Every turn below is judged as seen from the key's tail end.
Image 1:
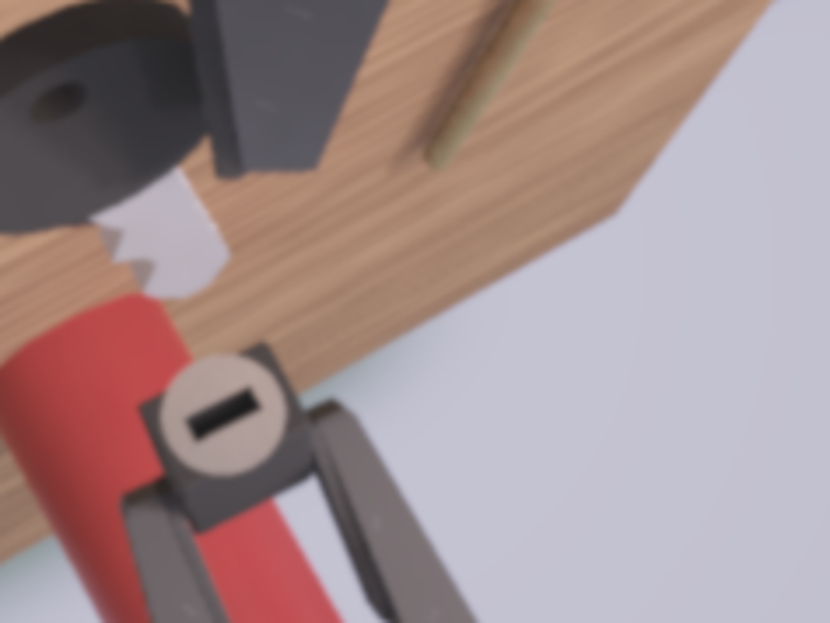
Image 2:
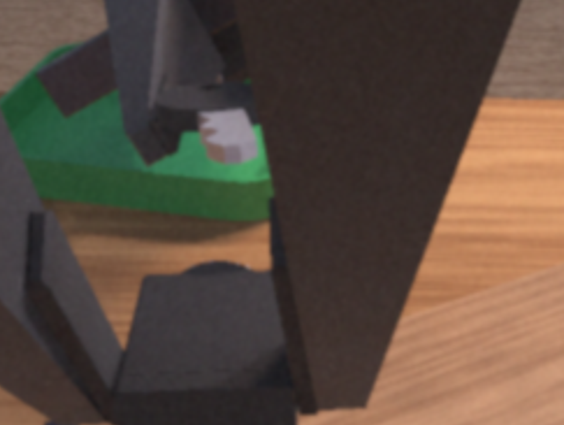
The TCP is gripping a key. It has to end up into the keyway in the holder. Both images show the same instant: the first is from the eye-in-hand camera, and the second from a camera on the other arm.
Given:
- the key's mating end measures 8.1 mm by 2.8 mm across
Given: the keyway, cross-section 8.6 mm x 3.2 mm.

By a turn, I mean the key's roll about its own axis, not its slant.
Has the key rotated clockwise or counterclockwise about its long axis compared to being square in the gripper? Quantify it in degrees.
Counterclockwise, 26 degrees
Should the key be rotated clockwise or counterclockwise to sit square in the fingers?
Clockwise
